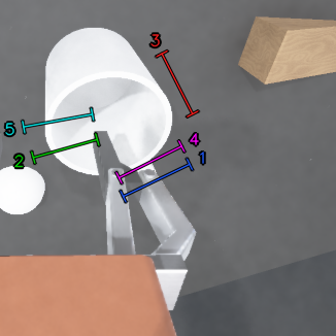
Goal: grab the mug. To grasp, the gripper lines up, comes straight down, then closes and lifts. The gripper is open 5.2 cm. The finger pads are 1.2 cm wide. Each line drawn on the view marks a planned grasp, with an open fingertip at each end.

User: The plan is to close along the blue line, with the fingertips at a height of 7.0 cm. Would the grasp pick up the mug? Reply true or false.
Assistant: false
